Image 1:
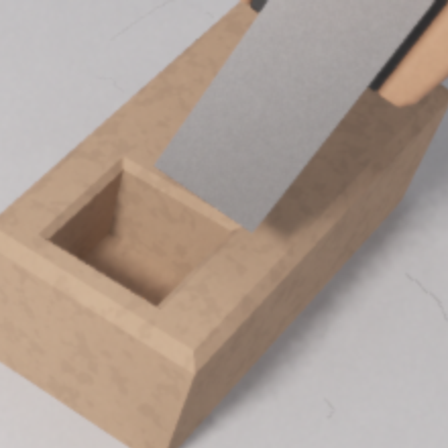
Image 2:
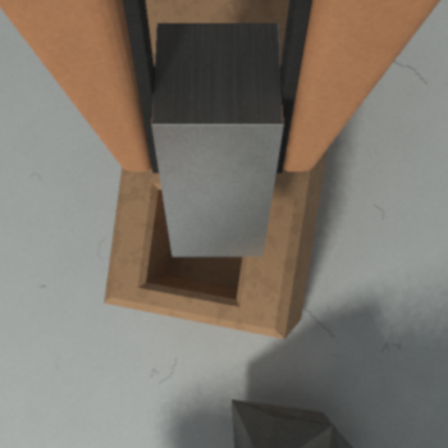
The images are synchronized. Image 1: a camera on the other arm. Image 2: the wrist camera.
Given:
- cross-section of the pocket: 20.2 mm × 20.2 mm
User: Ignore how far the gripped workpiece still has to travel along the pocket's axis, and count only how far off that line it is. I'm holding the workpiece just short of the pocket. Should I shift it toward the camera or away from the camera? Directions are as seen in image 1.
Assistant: I should shift it toward the camera.

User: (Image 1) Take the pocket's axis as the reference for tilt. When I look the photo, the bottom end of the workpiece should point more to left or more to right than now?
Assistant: right

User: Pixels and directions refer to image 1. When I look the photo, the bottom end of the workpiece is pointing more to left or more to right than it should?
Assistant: left

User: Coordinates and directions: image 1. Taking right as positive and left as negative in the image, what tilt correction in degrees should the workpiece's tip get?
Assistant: 19°

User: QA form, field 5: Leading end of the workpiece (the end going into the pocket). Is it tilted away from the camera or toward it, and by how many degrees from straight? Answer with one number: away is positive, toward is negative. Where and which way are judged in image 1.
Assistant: -24°

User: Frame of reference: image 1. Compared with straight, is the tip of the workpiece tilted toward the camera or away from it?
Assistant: The tip is tilted 24° toward the camera.

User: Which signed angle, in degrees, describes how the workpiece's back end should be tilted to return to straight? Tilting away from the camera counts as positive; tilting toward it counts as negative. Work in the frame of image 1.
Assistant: -24°

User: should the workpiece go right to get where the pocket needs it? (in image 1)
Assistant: no

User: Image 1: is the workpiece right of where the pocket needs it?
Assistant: yes

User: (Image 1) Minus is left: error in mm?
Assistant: 8 mm
